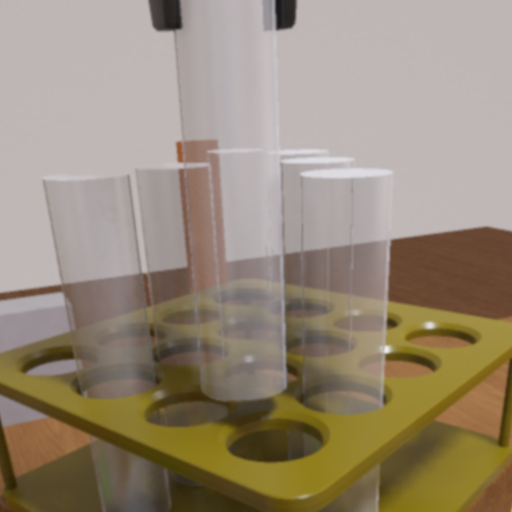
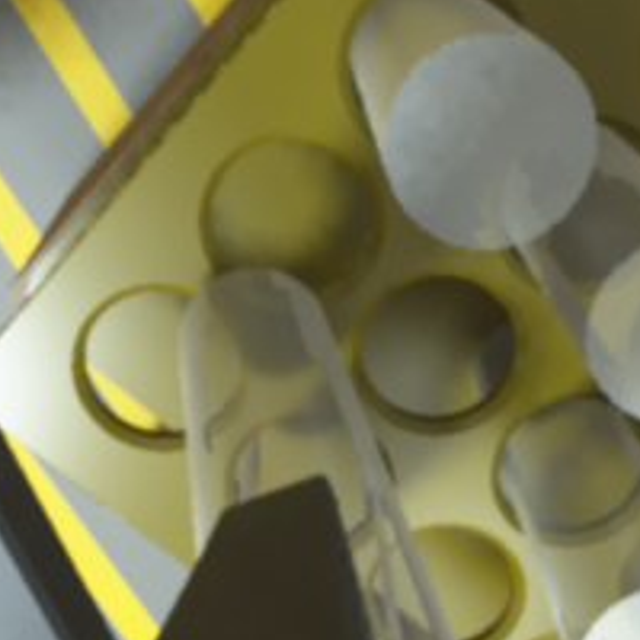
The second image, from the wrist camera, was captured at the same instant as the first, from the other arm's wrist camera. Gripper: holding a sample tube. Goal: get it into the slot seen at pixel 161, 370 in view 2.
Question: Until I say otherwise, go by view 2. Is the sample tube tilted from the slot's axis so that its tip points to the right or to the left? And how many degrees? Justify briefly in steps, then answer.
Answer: Tip at [253, 339]
50 mm back along its center line: [279, 448]
If it were straight, that would be at [246, 448]
The difference has a component of 32.6 px to the right
At about 6.81 px/mm, that's 32.6 / 6.81 = 4.8 mm
Its rear end leans asin(4.8 / 50) = 6° that way, so its tip points to the left
=> left, 6°
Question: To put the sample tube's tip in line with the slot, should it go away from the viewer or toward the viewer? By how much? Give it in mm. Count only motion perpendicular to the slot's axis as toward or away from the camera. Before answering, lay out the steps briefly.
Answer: View 2: tip at [253, 339], slot at [161, 370]
View 1: tip at [244, 389], slot at [274, 434]
Let g be the gap along the axis, d the offset away from view 2's camera, and s the offset to the right in view 2
s ≈ 15.7 mm
In view 2 it looks -9.3 mm out along the axis: 0.35 g + 0.93 d - 0.08 s = -9.3
In view 1 it looks 14.6 mm out along the axis: 0.89 g - 0.07 d + 0.46 s = 14.6
Solving: g = 7.4 mm, d = -11.4 mm
=> away, 11.4 mm
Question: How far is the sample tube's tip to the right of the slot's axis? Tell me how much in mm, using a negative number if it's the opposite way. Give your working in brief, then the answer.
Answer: Tip at [253, 339], slot at [161, 370]
Gap along the axis ≈ 7.4 mm
Pushed straight in, it lands at [254, 326]
Its miss has a component of 85.1 px to the right
Scale that way ≈ 5.42 px/mm
Offset = 85.1 / 5.42 = 15.7 mm
=> 15.7
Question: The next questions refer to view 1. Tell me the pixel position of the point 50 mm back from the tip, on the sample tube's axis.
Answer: [235, 226]
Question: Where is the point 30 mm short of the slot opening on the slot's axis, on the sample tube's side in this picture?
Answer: [270, 338]
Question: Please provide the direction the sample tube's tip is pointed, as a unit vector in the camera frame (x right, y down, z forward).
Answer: [0.03, 0.94, 0.35]
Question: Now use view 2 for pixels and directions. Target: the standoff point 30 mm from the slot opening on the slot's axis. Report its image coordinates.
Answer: [147, 431]
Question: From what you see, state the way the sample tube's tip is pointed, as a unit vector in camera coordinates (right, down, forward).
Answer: [-0.14, -0.41, 0.90]
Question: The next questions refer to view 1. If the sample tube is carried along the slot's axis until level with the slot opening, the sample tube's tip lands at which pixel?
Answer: [245, 410]
